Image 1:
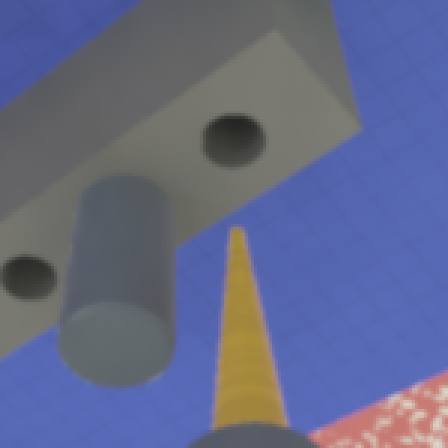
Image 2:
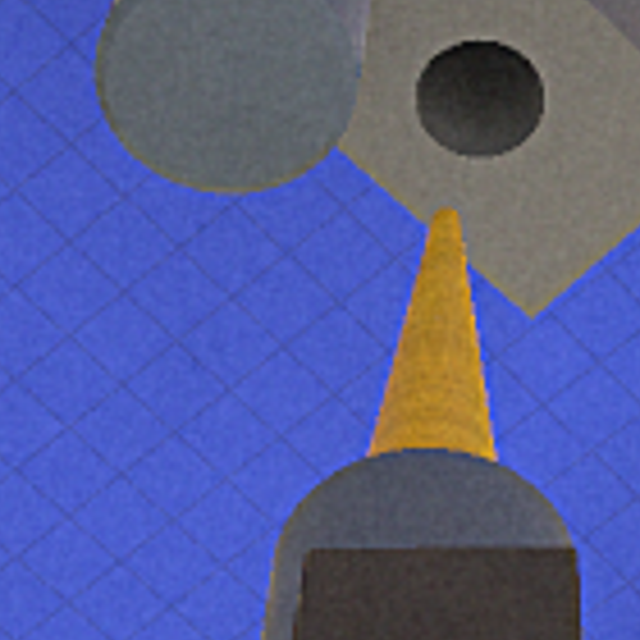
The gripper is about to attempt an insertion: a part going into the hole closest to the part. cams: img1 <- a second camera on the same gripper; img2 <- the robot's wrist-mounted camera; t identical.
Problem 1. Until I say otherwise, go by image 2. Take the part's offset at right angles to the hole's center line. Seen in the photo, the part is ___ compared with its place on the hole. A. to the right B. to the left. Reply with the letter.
B
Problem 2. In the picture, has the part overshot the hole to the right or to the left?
It has overshot to the left.
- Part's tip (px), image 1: (237, 232)
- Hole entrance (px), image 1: (233, 141)
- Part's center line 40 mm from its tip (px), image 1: (249, 415)
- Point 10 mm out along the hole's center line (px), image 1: (235, 173)
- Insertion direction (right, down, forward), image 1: [0.05, -0.55, 0.84]
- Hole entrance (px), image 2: (480, 99)
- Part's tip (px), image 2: (445, 219)
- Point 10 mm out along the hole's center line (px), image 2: (478, 147)
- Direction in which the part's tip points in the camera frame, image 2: [-0.06, -0.37, 0.93]
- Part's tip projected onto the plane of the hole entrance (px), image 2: (452, 99)
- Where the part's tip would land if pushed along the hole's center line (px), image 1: (231, 153)
